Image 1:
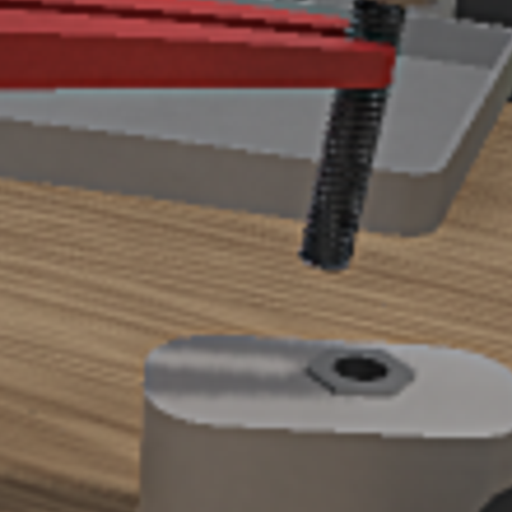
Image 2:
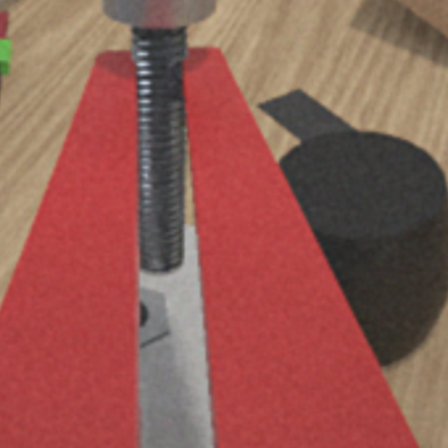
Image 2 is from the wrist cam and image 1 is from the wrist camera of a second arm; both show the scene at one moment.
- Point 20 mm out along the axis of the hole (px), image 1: (371, 247)
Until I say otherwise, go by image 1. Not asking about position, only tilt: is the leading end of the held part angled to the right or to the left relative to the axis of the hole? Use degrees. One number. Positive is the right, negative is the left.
-8
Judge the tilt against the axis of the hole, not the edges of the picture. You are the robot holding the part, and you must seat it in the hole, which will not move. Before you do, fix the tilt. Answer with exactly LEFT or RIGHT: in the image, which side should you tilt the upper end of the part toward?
LEFT
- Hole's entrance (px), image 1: (360, 368)
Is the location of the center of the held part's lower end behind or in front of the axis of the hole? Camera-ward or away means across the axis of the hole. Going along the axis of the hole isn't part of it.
In front
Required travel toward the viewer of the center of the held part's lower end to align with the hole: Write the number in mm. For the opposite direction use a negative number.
-6.8
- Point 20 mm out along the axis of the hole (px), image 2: (115, 231)
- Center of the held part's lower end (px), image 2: (158, 262)
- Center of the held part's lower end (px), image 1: (323, 261)
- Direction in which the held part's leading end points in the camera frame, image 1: [-0.14, 0.82, 0.56]
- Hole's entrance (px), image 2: (122, 314)
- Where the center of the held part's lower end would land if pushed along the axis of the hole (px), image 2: (162, 343)
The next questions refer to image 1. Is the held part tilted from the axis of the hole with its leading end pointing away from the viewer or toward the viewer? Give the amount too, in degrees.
2° away
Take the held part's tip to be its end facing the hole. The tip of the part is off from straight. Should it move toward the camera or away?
toward
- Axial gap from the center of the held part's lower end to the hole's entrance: 19.7 mm
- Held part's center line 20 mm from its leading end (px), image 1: (352, 135)
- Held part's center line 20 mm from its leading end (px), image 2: (158, 150)
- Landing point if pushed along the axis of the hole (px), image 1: (313, 383)
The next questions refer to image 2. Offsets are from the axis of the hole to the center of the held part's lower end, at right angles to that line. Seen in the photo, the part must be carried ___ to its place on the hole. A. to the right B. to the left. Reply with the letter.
B
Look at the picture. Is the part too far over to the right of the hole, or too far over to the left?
right
